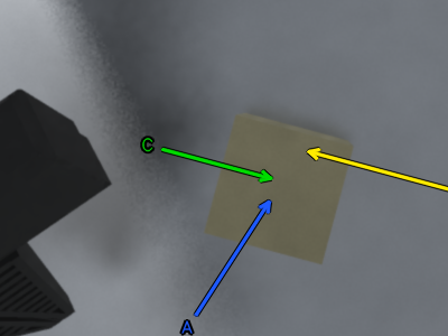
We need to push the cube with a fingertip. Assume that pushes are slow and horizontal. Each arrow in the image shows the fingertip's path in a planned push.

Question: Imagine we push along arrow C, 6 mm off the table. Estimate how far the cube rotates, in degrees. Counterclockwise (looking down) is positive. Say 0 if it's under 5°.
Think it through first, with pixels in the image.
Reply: The push goes from [162, 149] to [270, 178].
In the image, it goes mostly right.
The center of mass is at [281, 183]. Projected to the push's height, it's at [282, 179].
The push's line passes through the center of mass.
Pushing right, through the center of mass, slides it with almost no turn.
Answer: 0
